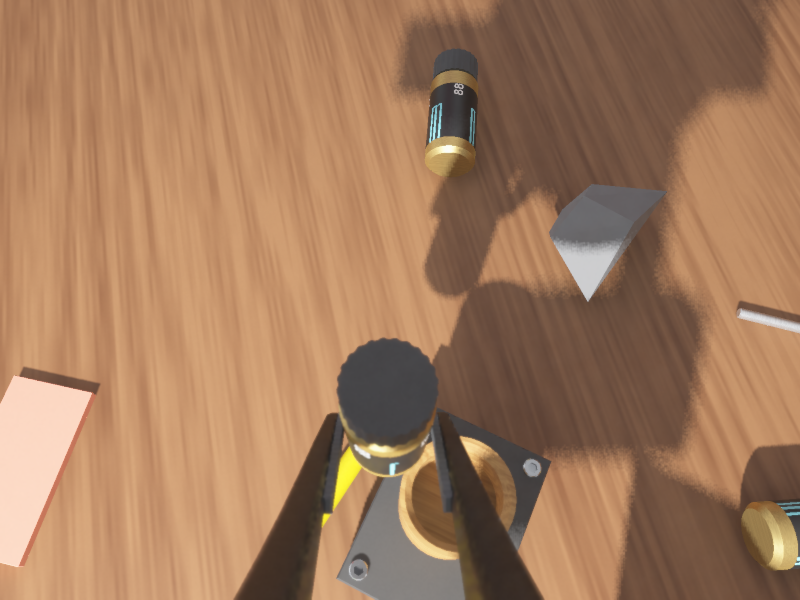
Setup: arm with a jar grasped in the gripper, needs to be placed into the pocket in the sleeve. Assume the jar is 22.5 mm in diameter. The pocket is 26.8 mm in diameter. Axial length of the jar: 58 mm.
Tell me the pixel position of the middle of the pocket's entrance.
[458, 494]
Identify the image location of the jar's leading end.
[387, 438]
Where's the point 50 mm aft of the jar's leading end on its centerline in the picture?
[387, 395]
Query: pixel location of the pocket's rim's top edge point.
[456, 447]
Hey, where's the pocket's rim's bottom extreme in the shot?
[460, 544]
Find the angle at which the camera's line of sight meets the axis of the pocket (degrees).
8.6°
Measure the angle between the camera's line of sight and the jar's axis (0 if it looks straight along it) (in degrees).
10.6°
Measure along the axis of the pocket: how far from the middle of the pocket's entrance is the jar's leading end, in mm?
Hard to tell when looking along the axis: probably 0 to 11 mm. A look from the side would help.
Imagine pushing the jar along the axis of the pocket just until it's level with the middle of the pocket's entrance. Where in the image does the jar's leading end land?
[387, 439]
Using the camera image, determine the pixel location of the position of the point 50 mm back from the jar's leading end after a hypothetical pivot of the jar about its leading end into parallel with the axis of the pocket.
[387, 394]
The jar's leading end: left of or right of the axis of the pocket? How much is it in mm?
Left, 20.3 mm
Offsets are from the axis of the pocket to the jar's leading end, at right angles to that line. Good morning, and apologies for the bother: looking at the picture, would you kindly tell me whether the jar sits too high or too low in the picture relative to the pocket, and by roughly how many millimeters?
Too high, by 15.6 mm
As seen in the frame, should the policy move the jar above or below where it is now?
Below
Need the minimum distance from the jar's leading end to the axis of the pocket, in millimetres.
25.6 mm
